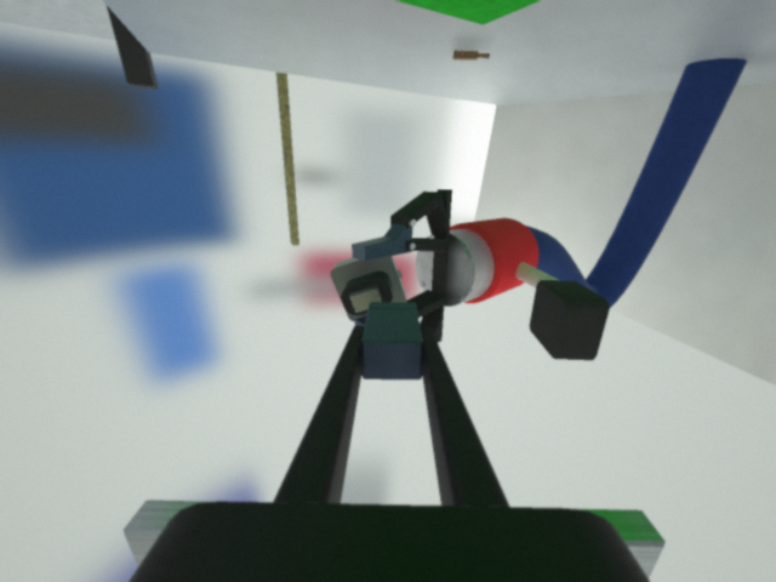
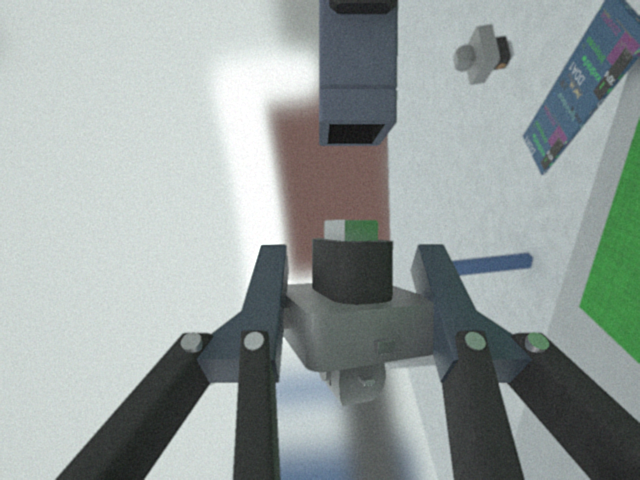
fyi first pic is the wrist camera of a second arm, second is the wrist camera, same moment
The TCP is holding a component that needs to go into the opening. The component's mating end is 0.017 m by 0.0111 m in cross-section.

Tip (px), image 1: [365, 301]
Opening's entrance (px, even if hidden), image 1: [392, 318]
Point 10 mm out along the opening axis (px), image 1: [392, 311]
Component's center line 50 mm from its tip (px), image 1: [371, 276]
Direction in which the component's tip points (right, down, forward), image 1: [-0.02, 0.34, -0.94]
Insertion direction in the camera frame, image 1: [-0.02, 0.34, -0.94]
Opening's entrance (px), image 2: [353, 135]
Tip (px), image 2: [349, 220]
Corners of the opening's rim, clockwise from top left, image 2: [329, 123], [385, 123], [372, 143], [327, 143]
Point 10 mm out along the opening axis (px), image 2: [352, 172]
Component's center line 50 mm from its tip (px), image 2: [349, 372]
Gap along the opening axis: 22.8 mm
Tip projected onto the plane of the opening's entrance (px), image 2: [350, 148]
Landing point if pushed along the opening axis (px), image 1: [362, 317]
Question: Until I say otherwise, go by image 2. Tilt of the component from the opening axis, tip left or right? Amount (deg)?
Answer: 0 degrees
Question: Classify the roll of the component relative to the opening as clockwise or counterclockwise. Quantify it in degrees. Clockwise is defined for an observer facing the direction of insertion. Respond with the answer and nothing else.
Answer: Clockwise, 19 degrees
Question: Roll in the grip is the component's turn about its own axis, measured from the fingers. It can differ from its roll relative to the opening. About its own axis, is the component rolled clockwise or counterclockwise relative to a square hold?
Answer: Clockwise
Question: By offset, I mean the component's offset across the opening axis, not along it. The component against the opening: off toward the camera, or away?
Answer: away
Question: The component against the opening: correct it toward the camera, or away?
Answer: toward the camera
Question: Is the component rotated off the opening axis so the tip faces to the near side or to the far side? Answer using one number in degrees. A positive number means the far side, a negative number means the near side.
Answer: 0
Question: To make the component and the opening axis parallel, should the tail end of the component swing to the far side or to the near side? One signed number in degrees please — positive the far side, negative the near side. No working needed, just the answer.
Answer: 0
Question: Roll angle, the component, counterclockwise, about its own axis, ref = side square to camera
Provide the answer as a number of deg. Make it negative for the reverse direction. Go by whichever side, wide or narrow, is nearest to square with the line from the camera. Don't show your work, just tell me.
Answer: -25
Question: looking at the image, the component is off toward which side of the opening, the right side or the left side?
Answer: the left side
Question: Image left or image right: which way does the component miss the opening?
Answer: Image left
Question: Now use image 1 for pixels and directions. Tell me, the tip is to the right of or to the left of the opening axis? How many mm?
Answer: Left, 15.9 mm
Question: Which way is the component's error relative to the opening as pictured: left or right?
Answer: Left
